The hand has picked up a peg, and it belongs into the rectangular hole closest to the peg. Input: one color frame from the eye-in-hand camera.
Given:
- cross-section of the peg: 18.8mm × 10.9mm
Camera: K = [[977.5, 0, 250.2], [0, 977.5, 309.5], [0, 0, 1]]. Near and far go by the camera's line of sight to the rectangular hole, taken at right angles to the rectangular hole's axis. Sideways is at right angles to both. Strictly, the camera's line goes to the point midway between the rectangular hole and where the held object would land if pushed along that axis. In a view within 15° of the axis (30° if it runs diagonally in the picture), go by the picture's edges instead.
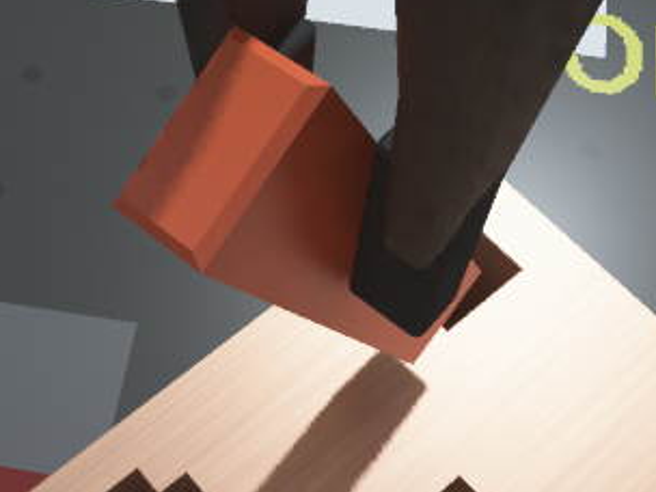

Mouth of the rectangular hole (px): (462, 278)
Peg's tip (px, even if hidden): (421, 301)
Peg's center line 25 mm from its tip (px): (387, 275)
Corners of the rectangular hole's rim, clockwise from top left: (403, 286), (477, 228), (521, 269), (447, 330)
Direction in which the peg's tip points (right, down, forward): [0.36, 0.14, 0.92]
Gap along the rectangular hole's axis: 15.4 mm
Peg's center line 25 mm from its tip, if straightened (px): (448, 225)
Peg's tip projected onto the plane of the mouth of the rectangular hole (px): (409, 337)
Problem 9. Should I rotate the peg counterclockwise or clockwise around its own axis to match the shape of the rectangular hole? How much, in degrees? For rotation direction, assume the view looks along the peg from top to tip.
9 degrees clockwise
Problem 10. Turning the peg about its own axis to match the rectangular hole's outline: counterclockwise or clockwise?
Clockwise
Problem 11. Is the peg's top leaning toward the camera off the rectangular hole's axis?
Yes
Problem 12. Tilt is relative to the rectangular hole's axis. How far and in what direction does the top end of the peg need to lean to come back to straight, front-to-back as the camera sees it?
23° away from the camera
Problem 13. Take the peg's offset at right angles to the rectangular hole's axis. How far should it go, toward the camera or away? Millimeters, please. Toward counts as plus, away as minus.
-15.4 mm
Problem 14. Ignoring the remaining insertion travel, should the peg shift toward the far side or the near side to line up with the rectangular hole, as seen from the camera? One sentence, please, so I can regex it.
It should shift toward the far side.
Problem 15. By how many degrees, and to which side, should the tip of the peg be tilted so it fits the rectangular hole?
13° to the left
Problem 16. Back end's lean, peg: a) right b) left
b
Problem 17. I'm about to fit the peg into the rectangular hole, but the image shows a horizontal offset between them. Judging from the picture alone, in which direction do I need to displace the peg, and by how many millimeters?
Right, 5.2 mm.
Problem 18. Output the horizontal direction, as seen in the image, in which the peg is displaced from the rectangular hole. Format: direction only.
left
